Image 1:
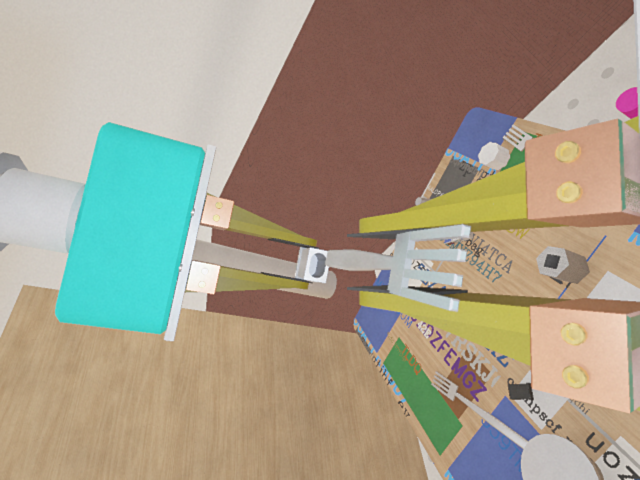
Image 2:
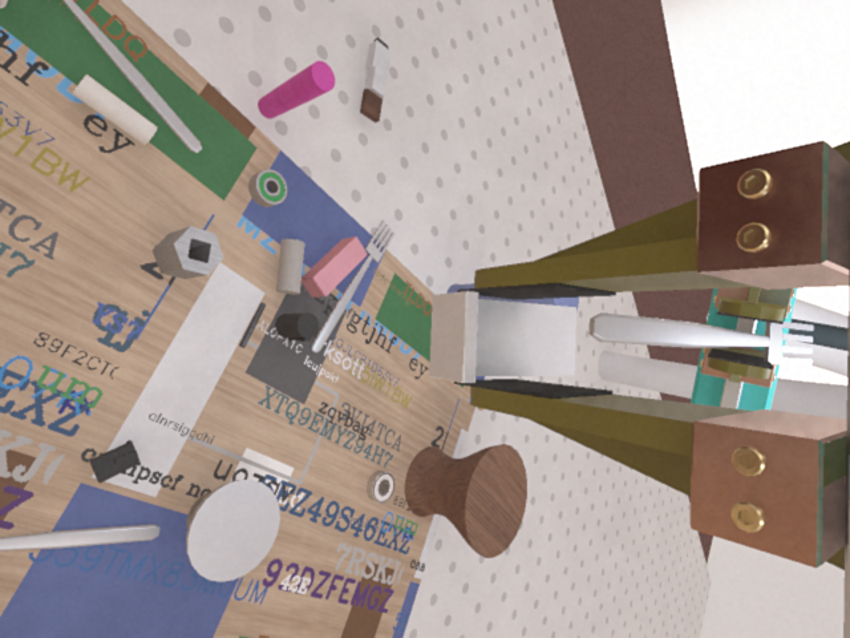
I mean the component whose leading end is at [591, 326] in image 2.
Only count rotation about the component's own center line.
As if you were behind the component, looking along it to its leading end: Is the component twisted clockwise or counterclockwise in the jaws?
Clockwise
